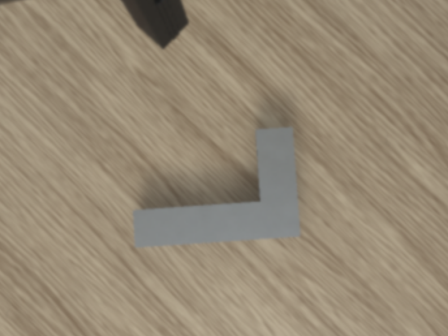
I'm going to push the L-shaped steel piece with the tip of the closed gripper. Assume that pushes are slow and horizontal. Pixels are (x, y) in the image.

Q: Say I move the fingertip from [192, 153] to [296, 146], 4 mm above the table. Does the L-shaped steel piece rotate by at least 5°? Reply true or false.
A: true
